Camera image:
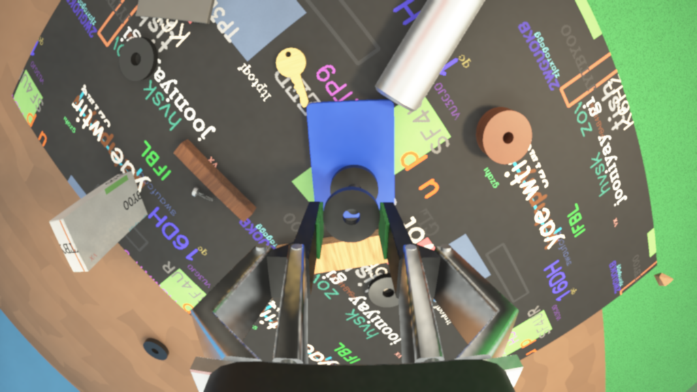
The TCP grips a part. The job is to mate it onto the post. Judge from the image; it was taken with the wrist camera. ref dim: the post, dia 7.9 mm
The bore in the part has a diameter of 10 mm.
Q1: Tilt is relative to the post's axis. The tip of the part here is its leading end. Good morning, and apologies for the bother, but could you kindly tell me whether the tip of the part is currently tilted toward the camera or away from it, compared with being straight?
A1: Away
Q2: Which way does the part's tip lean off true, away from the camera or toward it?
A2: Away
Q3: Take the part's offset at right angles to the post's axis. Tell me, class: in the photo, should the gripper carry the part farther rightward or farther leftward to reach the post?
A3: It should carry it farther rightward.
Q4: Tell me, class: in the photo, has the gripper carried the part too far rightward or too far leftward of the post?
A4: It has carried it too far leftward.
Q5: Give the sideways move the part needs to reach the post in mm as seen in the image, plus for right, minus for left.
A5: +1.5 mm
